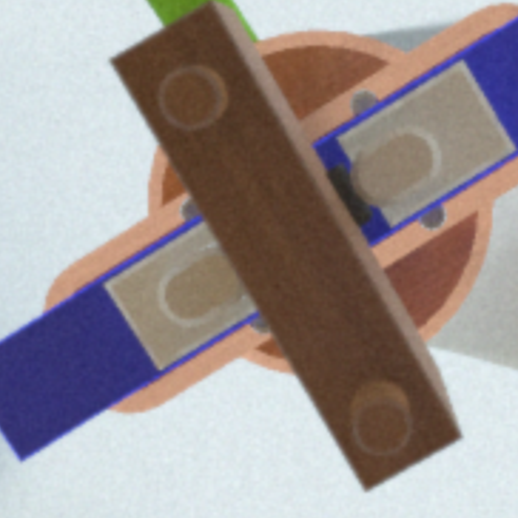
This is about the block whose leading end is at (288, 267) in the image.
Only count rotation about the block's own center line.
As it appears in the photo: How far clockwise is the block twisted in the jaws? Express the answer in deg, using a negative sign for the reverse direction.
2
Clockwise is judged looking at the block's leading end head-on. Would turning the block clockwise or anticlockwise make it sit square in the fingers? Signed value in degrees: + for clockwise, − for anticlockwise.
-2
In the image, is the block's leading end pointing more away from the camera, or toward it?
Toward
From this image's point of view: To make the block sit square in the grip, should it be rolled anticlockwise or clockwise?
Anticlockwise
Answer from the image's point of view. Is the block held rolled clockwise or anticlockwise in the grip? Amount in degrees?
Clockwise, 2°
